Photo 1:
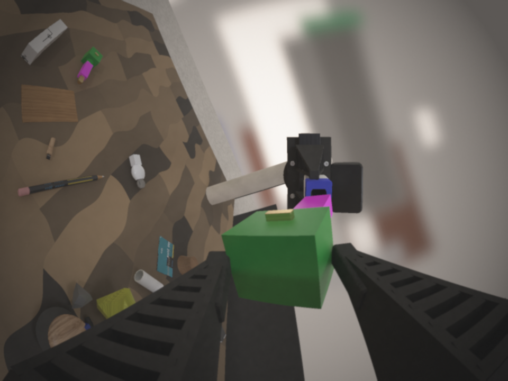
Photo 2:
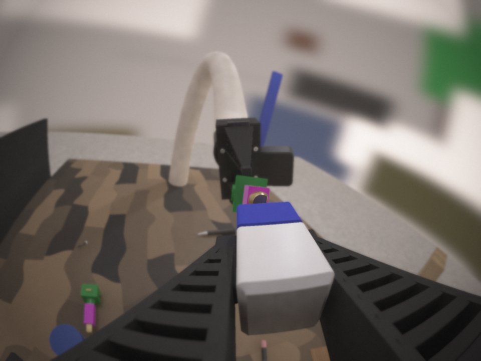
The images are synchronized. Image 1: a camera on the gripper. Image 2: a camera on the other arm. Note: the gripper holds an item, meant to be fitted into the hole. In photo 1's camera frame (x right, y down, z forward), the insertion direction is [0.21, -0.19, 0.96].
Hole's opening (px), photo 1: (318, 194)
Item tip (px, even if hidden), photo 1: (323, 199)
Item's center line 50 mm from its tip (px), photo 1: (300, 232)
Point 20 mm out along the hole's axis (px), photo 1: (321, 201)
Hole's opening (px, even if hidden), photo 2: (264, 226)
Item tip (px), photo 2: (261, 203)
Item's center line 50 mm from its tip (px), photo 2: (250, 196)
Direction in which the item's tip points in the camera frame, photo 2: [0.04, -0.01, -1.00]
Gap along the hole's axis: 20.4 mm
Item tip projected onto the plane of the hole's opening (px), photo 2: (268, 224)
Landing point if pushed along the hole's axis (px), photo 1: (319, 192)

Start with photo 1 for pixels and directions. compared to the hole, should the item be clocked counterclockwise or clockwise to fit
clockwise

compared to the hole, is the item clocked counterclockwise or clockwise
counterclockwise

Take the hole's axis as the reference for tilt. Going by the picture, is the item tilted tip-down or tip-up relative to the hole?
tip-up

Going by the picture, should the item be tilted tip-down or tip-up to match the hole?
tip-down

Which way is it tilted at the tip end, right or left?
right

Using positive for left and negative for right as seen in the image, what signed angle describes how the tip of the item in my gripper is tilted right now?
-17°

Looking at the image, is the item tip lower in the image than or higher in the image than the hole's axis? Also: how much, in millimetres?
Higher, 1.4 mm

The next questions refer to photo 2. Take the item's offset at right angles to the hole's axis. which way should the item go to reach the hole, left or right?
left

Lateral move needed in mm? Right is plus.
-1.5 mm
